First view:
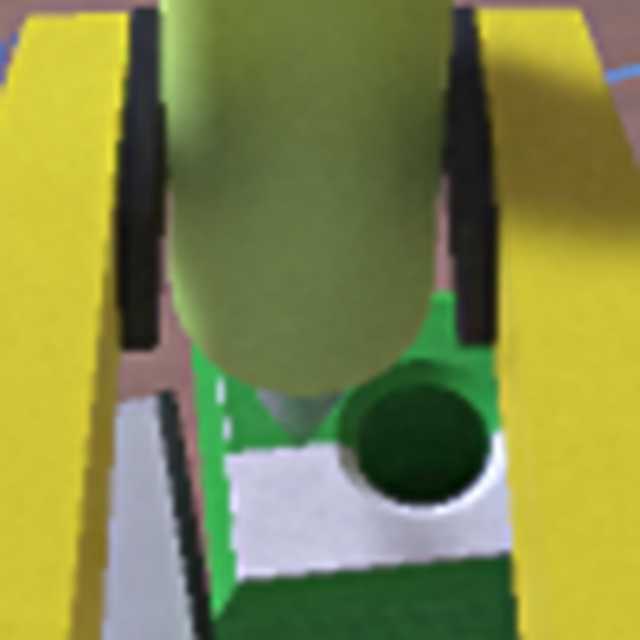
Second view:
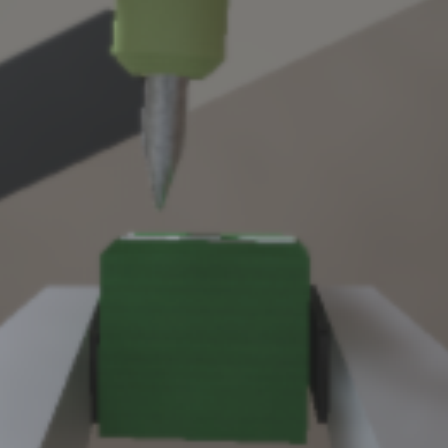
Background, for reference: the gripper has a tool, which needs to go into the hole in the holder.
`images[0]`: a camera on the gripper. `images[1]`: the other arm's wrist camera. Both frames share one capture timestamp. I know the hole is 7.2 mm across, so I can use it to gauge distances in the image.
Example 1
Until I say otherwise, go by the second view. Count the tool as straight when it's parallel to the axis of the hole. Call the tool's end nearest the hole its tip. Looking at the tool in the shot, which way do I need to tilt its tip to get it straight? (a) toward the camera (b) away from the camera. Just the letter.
a

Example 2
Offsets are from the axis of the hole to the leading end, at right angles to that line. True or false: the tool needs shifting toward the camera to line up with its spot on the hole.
False

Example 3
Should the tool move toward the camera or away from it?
away

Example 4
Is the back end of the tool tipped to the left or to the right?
right

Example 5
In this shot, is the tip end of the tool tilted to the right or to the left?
It's tilted to the left.

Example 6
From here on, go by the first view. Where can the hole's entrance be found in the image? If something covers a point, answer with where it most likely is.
(422, 436)

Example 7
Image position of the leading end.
(299, 443)

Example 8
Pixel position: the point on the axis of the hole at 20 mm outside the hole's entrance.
(411, 222)

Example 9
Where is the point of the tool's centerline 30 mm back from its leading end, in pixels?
(304, 126)

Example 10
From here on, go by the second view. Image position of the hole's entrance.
(216, 236)

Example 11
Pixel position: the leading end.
(158, 209)

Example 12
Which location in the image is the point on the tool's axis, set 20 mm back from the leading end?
(170, 27)

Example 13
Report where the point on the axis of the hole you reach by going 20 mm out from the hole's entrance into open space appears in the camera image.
(219, 56)

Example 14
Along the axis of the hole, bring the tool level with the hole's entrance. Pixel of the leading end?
(158, 236)

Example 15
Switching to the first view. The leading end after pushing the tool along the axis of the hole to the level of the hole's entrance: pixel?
(302, 472)
